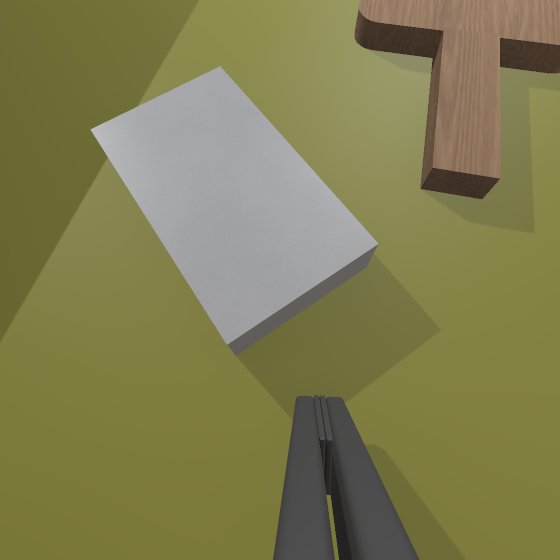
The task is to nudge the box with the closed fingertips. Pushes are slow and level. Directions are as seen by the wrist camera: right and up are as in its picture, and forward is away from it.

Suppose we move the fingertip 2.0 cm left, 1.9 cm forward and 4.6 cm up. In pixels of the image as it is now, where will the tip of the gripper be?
(260, 276)

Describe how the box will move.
It slides along with almost no turn.

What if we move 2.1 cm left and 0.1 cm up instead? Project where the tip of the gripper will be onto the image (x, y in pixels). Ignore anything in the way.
(252, 417)

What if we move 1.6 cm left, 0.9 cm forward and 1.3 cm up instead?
(269, 372)
